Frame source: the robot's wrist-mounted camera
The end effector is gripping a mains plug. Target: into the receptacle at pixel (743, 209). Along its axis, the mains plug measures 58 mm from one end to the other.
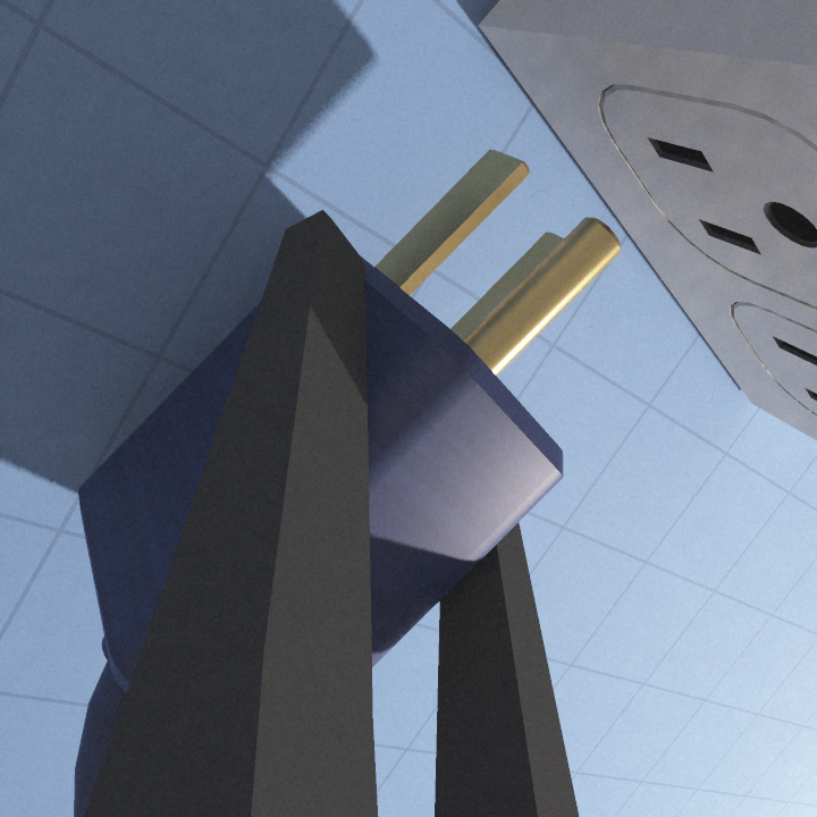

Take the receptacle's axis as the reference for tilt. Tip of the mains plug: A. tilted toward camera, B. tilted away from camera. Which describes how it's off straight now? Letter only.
B

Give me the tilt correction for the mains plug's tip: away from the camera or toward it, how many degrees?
Toward the camera, 2°

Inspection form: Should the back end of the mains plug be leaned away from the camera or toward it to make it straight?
The back end should be leaned 2° away from the camera.

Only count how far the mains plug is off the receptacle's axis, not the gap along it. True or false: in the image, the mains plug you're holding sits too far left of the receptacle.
True

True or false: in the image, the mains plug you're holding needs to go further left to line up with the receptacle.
False

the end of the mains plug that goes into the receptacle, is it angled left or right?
right

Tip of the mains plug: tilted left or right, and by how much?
Right by 3°

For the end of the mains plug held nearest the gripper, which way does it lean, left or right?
left

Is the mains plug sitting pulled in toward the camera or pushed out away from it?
Pushed out away from the camera, 2 mm.
